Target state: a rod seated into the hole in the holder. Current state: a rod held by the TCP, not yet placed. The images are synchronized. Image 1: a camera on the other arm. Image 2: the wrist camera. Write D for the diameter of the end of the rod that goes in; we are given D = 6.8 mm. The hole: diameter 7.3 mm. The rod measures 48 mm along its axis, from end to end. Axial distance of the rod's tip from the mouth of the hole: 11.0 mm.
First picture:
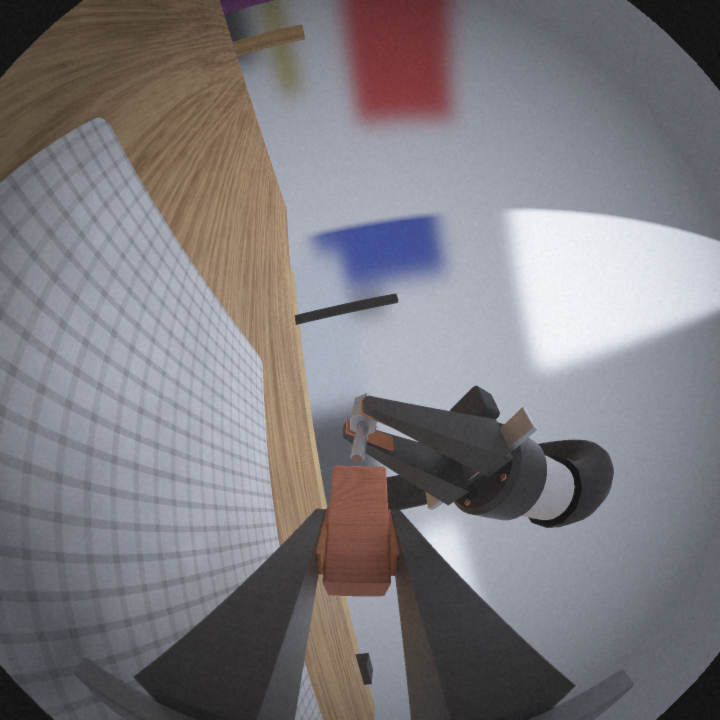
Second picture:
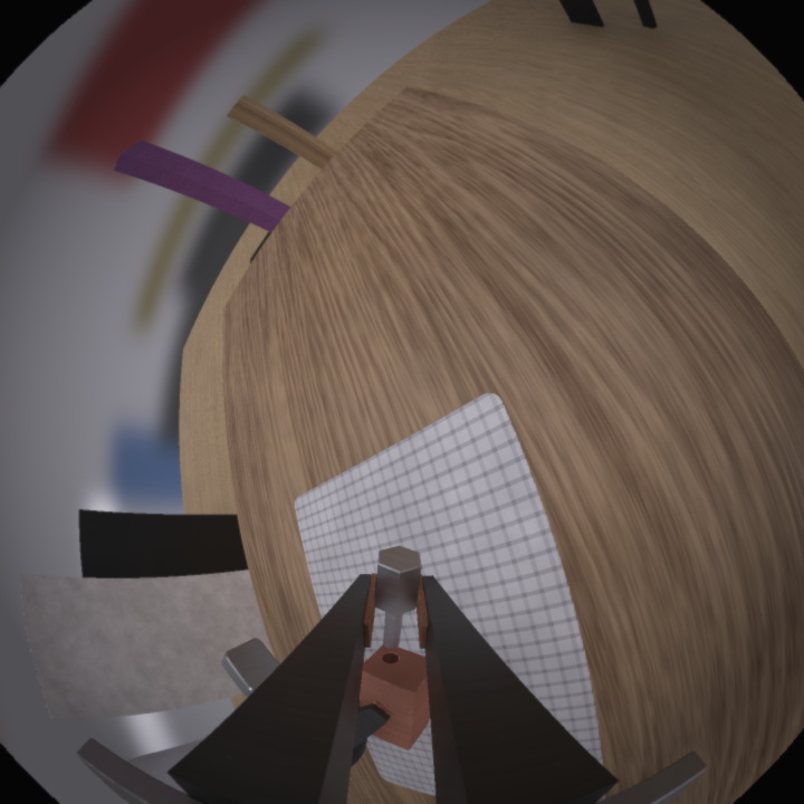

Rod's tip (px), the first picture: [357, 458]
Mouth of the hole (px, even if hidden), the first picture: [352, 475]
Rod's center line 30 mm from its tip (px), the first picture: [363, 421]
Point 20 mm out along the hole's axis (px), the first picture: [354, 443]
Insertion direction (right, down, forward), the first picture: [-0.03, 0.57, -0.82]
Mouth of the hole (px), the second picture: [390, 657]
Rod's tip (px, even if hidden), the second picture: [391, 643]
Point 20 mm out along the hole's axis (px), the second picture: [391, 625]
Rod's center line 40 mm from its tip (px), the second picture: [398, 574]
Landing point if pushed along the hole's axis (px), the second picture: [390, 660]
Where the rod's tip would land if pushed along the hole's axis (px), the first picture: [356, 477]
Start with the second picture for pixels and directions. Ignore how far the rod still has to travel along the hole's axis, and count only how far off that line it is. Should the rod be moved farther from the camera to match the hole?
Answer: Yes
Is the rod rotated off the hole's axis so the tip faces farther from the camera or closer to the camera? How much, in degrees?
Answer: Farther, 8.6°
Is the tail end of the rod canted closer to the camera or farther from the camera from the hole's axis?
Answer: Closer
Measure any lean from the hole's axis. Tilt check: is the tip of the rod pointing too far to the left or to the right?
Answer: left
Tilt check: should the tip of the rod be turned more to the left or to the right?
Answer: right
